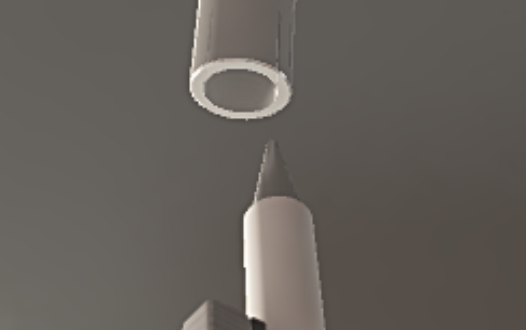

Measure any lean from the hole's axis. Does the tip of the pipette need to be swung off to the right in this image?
Yes.
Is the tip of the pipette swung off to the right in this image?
No.
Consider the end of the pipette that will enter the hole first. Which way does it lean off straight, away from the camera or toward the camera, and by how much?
Away from the camera, 17.5°
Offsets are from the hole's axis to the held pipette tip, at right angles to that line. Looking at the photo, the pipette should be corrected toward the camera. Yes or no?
No
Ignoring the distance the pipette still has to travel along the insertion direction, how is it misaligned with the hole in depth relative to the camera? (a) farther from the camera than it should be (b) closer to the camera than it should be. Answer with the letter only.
b
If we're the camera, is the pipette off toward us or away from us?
toward us
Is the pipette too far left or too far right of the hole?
right
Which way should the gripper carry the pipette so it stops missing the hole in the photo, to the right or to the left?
It should carry it to the left.
